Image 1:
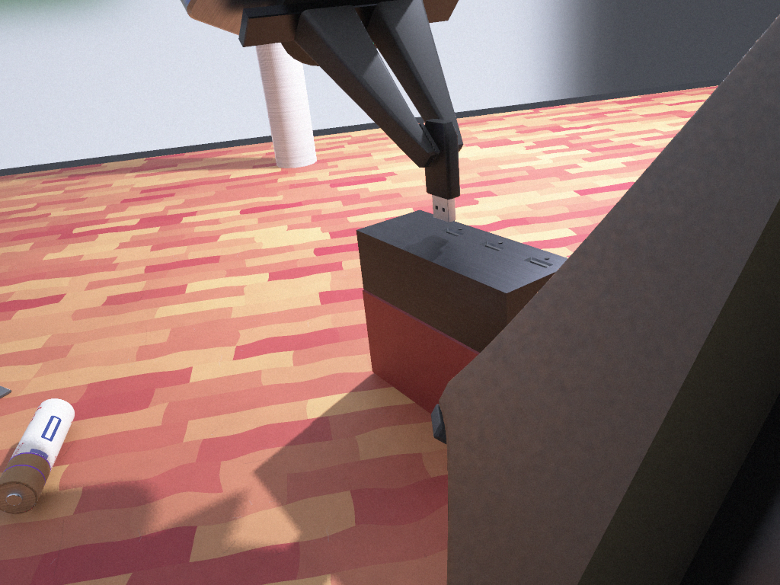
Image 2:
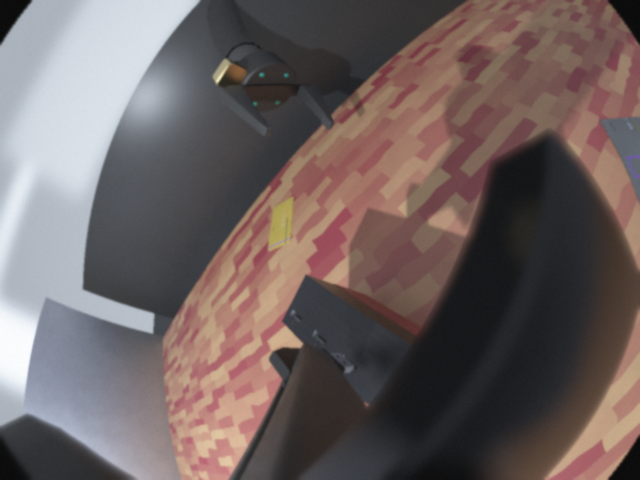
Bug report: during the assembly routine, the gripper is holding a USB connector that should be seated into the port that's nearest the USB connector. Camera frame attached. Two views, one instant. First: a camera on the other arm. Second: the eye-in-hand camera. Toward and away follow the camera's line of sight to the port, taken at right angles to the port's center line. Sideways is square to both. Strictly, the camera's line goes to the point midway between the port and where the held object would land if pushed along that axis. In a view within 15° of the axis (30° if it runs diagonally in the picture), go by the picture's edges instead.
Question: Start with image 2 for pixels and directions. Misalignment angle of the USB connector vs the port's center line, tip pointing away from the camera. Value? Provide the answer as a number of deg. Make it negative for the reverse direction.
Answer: 0

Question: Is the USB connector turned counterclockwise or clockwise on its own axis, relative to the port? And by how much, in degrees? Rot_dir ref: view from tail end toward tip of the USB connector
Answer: clockwise, 1°

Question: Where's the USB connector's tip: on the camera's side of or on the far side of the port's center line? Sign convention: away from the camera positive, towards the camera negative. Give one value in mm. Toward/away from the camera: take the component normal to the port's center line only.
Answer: -3.2

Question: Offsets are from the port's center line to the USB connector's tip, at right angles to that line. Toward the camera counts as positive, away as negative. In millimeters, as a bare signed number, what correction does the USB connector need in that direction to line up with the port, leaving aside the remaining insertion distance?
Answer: -3.2
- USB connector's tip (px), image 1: (444, 218)
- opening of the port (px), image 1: (452, 232)
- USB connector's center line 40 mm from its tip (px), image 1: (439, 134)
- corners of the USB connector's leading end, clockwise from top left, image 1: (433, 217), (440, 215), (456, 220), (448, 222)
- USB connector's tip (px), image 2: (345, 362)
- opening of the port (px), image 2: (348, 364)
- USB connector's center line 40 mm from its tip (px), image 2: (289, 365)
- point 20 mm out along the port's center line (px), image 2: (325, 366)
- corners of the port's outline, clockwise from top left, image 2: (343, 355), (357, 367), (353, 373), (339, 361)
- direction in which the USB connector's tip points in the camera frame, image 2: [0.65, 0.35, 0.67]
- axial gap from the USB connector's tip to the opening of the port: 7.3 mm
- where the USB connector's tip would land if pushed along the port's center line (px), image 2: (352, 361)
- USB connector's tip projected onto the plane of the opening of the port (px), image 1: (445, 233)
